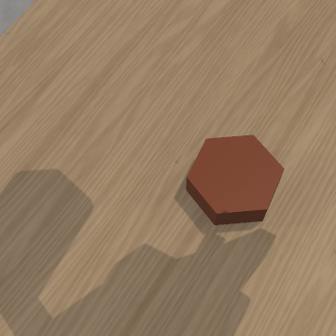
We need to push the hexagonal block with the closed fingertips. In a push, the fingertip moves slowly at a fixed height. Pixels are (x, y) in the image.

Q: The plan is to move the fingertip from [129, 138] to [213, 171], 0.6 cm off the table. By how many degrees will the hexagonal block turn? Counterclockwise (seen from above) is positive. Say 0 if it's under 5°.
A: 0
